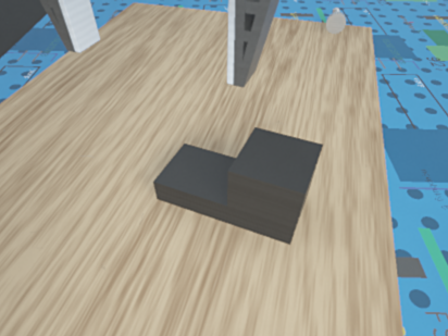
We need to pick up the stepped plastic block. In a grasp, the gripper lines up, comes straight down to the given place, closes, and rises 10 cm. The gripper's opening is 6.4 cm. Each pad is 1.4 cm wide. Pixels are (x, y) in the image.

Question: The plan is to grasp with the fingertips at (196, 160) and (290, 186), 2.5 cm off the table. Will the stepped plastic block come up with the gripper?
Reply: No
